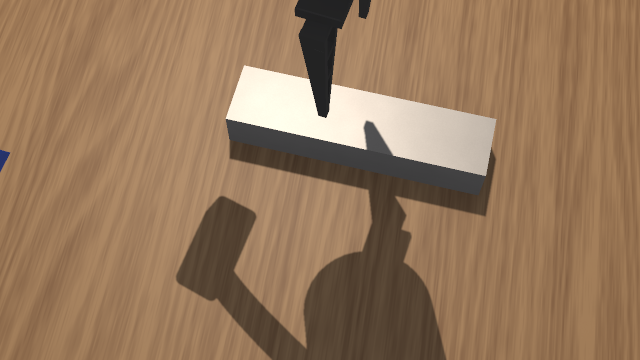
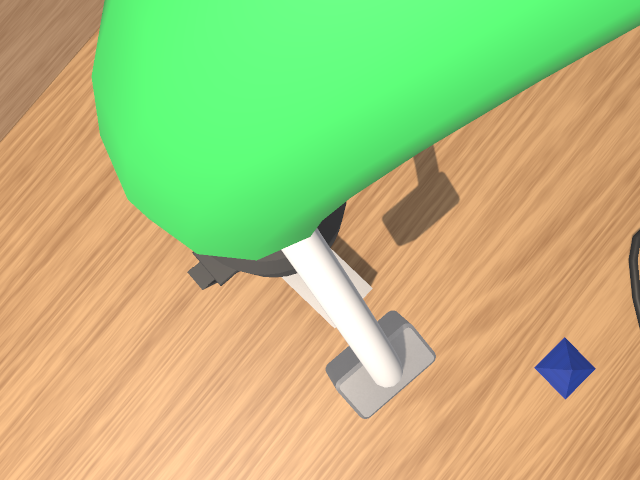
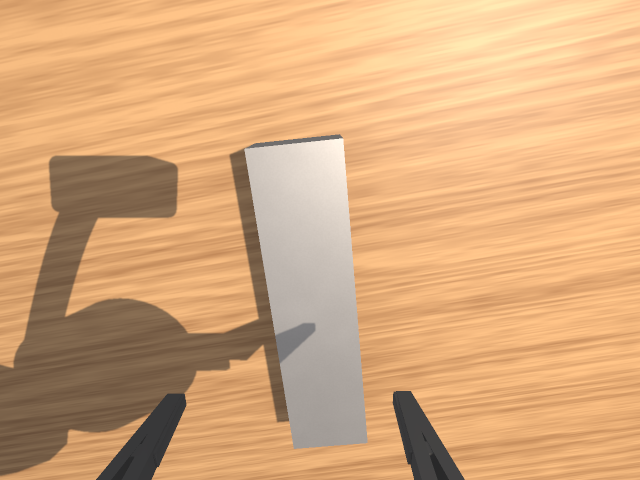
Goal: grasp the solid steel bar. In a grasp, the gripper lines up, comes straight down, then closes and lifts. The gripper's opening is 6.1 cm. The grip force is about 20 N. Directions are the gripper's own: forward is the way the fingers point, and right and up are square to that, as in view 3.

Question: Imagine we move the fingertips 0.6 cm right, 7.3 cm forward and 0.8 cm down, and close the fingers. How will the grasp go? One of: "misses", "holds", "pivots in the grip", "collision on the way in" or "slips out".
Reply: holds

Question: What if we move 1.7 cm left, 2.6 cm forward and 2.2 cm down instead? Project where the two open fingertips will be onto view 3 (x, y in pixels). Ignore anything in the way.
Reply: [171, 396] and [332, 395]

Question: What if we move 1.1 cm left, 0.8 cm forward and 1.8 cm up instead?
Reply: [149, 330] and [353, 328]
